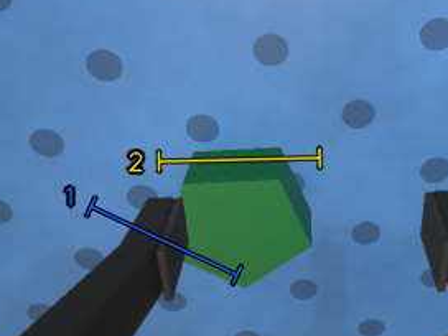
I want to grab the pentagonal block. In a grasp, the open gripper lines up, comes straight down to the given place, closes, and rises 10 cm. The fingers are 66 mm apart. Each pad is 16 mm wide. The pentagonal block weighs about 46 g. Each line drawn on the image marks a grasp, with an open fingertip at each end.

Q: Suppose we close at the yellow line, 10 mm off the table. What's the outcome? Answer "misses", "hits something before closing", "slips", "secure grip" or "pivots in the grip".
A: secure grip
